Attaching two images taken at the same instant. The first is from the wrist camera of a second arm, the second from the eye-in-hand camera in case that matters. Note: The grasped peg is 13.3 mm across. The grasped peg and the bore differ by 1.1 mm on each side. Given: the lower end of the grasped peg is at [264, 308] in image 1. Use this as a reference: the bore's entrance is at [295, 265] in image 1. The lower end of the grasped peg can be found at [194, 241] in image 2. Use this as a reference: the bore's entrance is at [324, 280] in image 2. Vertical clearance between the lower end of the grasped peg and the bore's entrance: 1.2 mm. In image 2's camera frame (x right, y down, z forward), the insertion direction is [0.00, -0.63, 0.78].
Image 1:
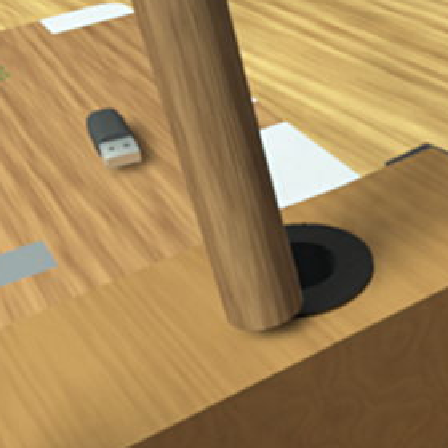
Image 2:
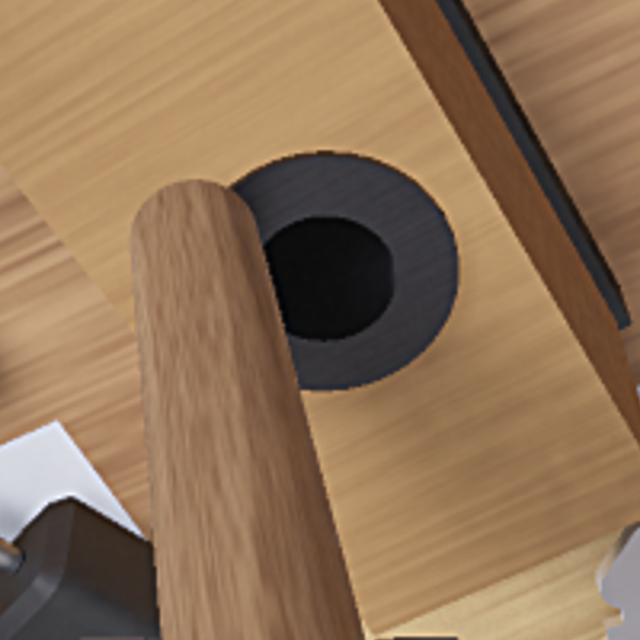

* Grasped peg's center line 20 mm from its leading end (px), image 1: [235, 203]
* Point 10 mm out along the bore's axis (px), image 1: [289, 219]
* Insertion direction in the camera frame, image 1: [0.10, 0.83, 0.55]
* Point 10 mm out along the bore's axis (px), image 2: [326, 331]
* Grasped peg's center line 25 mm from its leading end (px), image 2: [212, 347]
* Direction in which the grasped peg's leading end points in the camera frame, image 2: [-0.11, -0.53, 0.84]
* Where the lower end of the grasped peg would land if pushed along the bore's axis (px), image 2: [194, 235]
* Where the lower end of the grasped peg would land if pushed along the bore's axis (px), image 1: [265, 313]
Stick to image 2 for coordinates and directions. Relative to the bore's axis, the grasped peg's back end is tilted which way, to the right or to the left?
Right
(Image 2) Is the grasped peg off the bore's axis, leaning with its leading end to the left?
Yes
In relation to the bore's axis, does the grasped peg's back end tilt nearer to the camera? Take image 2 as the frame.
Yes
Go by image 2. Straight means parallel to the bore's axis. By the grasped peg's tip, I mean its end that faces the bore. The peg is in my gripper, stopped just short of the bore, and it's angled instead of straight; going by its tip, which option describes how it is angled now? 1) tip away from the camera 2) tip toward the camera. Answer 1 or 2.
1
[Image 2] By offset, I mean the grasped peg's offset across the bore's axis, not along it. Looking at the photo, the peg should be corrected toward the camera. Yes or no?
No
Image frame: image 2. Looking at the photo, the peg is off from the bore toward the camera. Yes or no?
Yes
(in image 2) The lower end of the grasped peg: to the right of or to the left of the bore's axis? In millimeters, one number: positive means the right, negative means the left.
-14
